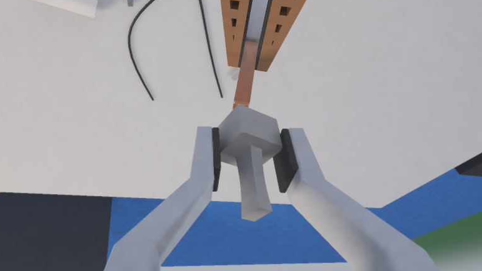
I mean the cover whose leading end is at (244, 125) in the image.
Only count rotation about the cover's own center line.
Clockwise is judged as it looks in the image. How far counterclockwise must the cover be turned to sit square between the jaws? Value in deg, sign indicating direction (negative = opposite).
27.1

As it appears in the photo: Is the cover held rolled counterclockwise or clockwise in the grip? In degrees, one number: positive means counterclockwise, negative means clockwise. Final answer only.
-27.1

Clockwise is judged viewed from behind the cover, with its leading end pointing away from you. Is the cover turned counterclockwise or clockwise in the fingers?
clockwise

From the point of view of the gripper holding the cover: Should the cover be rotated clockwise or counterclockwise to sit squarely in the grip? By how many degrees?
counterclockwise, 27.1°
